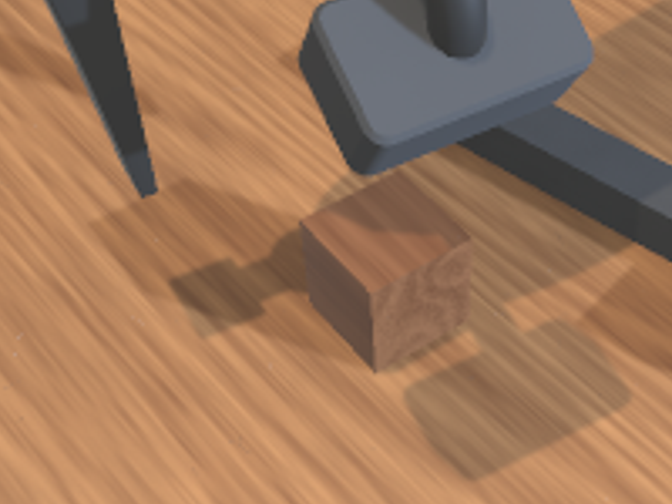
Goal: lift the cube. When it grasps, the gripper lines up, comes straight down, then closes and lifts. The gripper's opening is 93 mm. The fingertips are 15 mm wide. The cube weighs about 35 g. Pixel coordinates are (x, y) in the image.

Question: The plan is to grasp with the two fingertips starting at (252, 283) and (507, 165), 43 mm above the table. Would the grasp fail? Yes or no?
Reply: Yes
